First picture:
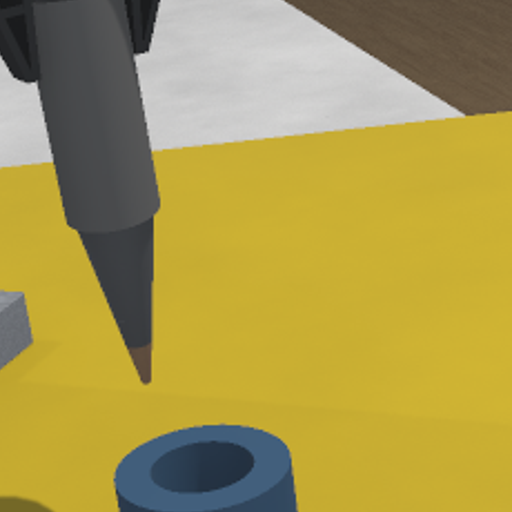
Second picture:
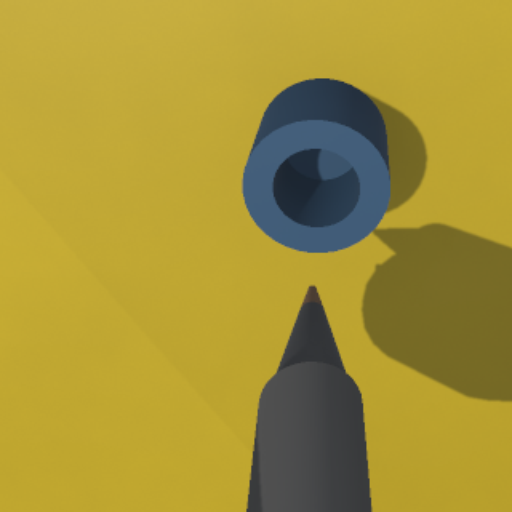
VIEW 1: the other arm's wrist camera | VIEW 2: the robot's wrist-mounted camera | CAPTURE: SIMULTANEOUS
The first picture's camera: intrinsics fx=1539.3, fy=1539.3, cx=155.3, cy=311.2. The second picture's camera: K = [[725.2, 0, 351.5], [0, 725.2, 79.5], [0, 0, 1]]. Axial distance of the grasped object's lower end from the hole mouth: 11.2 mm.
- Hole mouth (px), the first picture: (202, 466)
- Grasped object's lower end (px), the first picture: (146, 382)
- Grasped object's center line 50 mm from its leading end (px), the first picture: (100, 146)
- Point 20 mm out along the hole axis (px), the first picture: (187, 371)
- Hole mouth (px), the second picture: (316, 188)
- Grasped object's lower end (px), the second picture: (312, 288)
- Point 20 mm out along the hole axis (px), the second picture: (310, 235)
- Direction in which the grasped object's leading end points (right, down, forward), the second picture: [-0.05, -0.27, 0.96]
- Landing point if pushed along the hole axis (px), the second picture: (315, 260)
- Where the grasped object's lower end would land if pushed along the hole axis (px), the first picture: (154, 432)

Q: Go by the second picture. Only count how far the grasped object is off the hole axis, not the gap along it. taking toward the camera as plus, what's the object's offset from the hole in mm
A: -19 mm

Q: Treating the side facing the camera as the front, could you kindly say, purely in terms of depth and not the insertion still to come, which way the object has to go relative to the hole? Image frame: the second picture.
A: Toward the front

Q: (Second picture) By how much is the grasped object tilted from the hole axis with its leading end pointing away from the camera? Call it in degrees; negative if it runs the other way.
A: 4

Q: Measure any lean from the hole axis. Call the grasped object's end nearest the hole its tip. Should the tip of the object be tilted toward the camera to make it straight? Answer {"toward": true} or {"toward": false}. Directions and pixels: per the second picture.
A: {"toward": true}

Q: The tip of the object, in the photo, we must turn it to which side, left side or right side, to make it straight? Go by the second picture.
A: right

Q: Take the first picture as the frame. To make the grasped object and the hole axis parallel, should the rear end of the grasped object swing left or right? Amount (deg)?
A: Right, 1°
